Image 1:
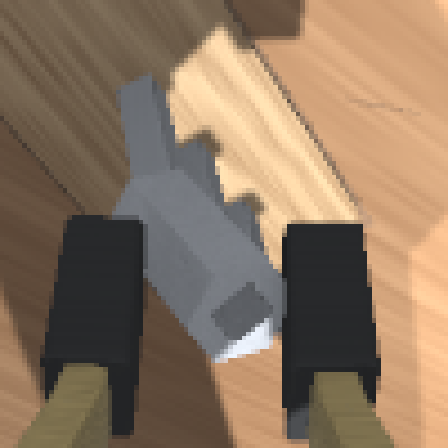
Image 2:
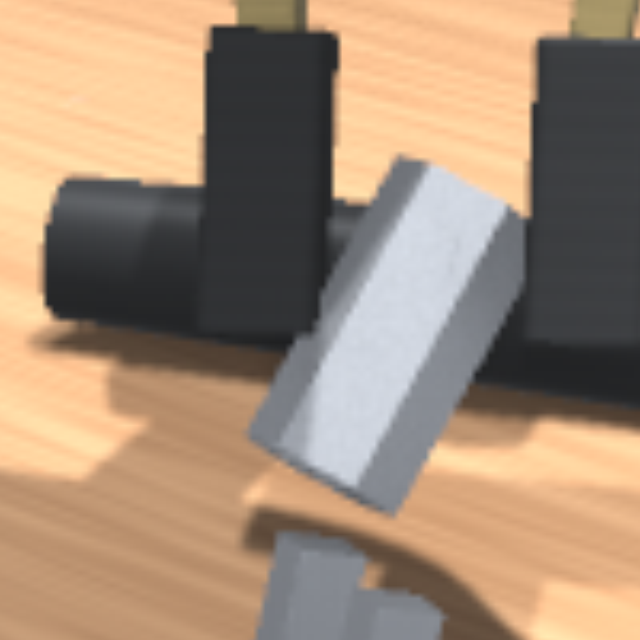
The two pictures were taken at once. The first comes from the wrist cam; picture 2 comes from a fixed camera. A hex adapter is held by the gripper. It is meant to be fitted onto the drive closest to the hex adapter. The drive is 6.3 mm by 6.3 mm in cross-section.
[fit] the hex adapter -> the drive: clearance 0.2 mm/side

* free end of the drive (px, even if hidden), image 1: (165, 209)
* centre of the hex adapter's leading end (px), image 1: (156, 213)
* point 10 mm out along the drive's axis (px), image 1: (175, 259)
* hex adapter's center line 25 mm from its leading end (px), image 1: (233, 302)
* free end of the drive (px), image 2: (323, 544)
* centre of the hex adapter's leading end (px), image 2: (319, 477)
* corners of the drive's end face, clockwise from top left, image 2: (277, 530), (342, 538), (369, 558), (303, 549)
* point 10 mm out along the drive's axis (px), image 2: (348, 432)
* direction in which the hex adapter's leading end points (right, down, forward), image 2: [-0.48, 0.87, 0.12]
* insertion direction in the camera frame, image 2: [-0.20, 0.91, 0.36]
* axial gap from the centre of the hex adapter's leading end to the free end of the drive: 5 mm
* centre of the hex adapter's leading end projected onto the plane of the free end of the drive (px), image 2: (307, 529)
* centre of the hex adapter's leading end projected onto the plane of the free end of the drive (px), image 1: (151, 189)

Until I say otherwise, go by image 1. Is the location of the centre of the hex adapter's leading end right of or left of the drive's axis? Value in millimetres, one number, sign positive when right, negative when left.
-1

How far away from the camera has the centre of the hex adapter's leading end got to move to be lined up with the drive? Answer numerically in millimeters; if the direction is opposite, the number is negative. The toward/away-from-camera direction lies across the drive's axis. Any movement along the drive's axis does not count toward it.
5

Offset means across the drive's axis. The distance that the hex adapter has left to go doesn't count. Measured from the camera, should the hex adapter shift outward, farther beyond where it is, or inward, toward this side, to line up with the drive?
Outward

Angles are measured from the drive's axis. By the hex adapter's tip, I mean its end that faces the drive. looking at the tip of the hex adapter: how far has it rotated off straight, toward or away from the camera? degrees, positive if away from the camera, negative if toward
+14°

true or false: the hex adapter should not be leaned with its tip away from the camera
true

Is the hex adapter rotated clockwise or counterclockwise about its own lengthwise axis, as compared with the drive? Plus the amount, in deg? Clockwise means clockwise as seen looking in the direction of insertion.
clockwise, 1 deg

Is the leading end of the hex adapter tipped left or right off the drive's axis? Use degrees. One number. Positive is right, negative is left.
-17

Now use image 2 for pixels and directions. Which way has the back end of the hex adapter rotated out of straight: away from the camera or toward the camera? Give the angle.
Away from the camera, 15°

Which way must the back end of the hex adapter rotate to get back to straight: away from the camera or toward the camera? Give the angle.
Toward the camera, 15°

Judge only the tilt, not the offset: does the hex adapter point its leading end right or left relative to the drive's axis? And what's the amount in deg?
left, 16 deg
